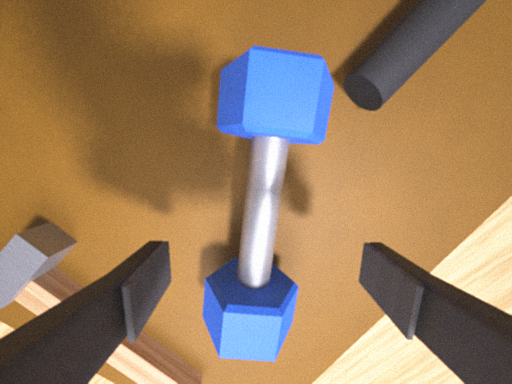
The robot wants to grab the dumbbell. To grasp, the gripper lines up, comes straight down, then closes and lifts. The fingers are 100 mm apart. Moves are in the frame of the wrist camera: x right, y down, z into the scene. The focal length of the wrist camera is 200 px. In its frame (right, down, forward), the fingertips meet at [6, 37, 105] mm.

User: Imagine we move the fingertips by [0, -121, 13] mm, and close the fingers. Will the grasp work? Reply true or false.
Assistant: false
